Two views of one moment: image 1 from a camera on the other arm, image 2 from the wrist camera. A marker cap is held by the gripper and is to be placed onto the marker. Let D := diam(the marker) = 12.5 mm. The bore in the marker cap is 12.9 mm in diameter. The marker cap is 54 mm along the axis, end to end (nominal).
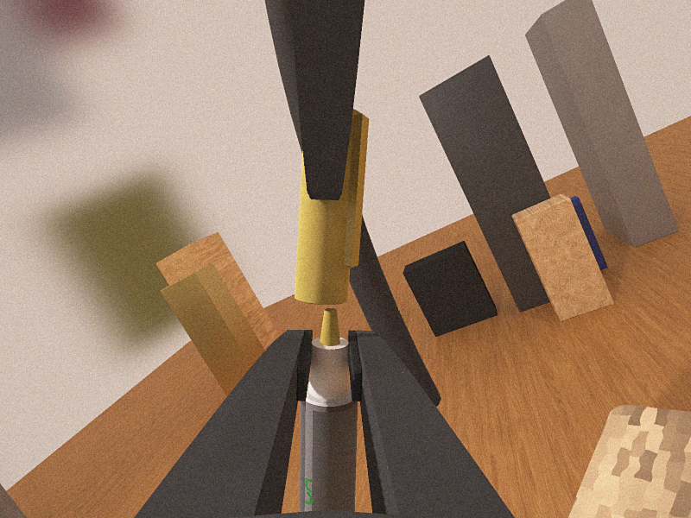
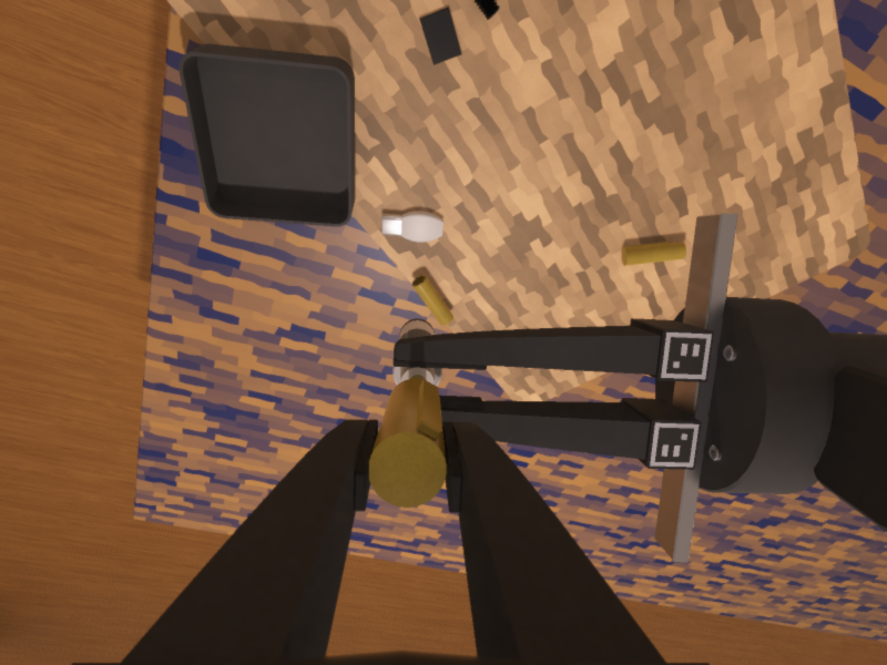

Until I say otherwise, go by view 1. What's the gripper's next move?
Swing the marker cap's back end 2.7 degrees to the left, pivoting on its leading end. Shift the marker cap 2.9 mm to the right and 0.9 mm toward the viewer. Then slide it straight on.
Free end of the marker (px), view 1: (330, 309)
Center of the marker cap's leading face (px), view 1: (321, 298)
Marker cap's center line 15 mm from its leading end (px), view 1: (324, 249)
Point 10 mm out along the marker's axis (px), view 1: (331, 276)
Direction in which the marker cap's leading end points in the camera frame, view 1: [-0.07, 0.99, 0.11]
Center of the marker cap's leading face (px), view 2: (414, 403)
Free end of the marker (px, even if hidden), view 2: (417, 391)
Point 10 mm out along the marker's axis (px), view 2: (417, 401)
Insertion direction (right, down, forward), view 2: [-0.05, -0.16, 0.99]
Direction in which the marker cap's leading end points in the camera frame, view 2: [-0.03, -0.11, 0.99]
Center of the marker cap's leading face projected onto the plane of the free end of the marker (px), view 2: (414, 400)
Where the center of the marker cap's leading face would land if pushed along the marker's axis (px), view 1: (321, 308)
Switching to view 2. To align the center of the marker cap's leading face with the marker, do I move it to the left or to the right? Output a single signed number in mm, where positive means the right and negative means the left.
+0.9
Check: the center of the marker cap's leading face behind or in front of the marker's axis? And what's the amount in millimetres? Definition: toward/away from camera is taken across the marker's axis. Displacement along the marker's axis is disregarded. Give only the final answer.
Behind, 2.9 mm
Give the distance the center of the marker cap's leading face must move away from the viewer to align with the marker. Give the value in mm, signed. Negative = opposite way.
-2.9
